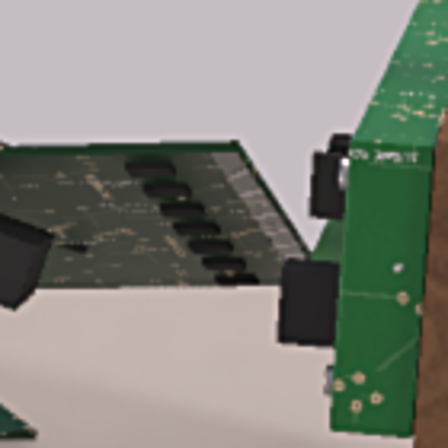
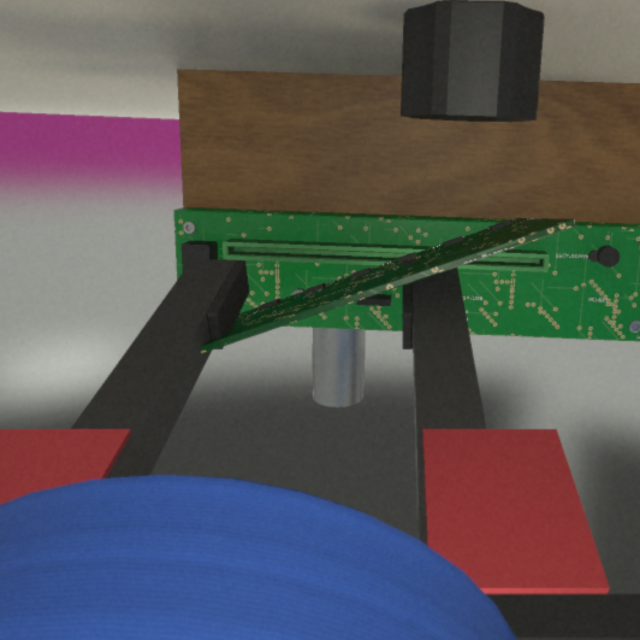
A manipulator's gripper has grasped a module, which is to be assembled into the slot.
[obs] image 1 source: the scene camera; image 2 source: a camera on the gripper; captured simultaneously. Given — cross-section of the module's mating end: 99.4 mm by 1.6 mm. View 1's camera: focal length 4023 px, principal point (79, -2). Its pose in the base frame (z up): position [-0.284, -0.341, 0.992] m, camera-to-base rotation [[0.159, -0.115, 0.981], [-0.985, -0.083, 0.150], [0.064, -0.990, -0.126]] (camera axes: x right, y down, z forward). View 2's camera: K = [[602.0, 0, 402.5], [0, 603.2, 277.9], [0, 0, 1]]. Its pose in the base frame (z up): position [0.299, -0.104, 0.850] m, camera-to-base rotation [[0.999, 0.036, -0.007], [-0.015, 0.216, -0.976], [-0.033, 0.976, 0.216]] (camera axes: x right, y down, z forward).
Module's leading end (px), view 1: (287, 218)
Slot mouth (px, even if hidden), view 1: (323, 243)
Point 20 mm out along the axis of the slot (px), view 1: (187, 231)
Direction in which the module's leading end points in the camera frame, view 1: [0.98, -0.03, -0.17]
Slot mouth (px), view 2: (384, 256)
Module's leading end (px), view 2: (366, 272)
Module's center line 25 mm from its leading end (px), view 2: (360, 281)
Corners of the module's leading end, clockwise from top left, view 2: (222, 318), (509, 220), (511, 225), (224, 323)
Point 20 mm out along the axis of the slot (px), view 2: (379, 269)
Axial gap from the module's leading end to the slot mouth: 5 mm
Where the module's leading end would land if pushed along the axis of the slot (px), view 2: (367, 269)
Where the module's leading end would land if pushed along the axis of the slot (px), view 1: (323, 221)
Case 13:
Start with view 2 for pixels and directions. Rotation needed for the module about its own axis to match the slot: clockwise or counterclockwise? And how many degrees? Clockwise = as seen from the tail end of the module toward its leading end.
21° clockwise
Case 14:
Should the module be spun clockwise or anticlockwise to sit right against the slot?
clockwise
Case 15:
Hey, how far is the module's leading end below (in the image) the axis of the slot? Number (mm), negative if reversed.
4
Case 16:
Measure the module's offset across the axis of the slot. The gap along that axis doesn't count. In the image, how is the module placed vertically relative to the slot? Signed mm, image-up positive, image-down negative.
-4 mm
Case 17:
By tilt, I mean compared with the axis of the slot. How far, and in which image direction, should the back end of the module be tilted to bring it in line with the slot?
2° to the left
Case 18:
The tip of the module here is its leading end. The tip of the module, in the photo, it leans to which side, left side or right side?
left
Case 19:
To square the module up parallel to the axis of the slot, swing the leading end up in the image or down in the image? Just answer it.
Up
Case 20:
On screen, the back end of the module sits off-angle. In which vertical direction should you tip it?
Down
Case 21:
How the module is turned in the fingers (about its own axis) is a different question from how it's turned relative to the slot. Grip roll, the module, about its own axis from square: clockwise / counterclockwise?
Counterclockwise
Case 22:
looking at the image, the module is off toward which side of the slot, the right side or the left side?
the left side
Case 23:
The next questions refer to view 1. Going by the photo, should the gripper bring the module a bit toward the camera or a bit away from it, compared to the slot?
A bit away from the camera, 6 mm.
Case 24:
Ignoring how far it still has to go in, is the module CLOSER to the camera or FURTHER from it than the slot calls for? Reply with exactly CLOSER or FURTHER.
CLOSER
